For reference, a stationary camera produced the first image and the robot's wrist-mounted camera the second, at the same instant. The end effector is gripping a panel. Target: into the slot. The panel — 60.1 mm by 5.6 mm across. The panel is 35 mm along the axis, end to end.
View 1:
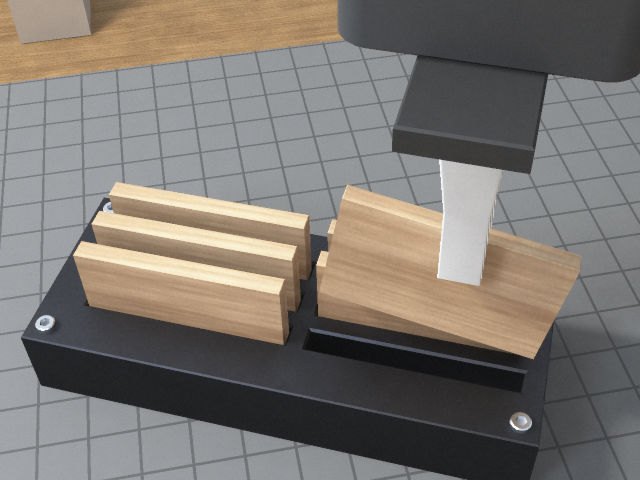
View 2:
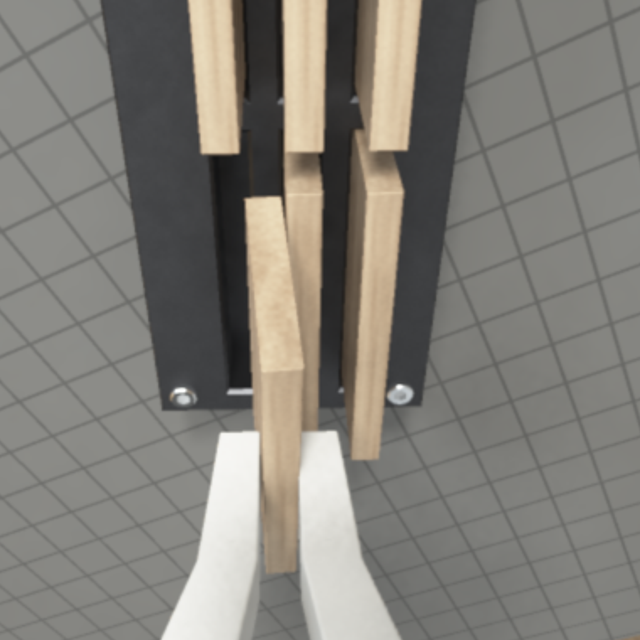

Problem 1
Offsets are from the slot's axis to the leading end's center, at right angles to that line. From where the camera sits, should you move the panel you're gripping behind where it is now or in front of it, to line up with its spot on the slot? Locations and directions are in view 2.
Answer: In front
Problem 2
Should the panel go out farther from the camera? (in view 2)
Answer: No
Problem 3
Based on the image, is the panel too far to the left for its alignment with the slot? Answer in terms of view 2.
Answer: No
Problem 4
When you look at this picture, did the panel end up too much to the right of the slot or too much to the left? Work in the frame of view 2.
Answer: right
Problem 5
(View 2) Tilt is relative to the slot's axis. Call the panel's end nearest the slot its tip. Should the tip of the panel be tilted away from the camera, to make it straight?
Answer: Yes
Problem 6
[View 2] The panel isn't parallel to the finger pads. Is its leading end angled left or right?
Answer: left
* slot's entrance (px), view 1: (413, 359)
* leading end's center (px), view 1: (426, 318)
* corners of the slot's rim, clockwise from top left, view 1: (310, 330), (525, 372), (522, 391), (304, 347)
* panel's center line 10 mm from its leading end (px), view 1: (436, 294)
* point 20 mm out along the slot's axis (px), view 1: (417, 315)
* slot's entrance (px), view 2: (237, 278)
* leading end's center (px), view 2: (265, 324)
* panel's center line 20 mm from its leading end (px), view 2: (273, 410)
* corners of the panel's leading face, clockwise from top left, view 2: (245, 197), (280, 195), (279, 417), (253, 418)
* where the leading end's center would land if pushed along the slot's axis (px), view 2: (265, 286)
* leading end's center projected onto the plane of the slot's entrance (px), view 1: (424, 345)
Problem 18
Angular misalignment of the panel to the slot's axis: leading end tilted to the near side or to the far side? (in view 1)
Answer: near side
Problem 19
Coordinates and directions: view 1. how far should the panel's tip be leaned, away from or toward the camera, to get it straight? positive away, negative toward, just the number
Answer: +3°
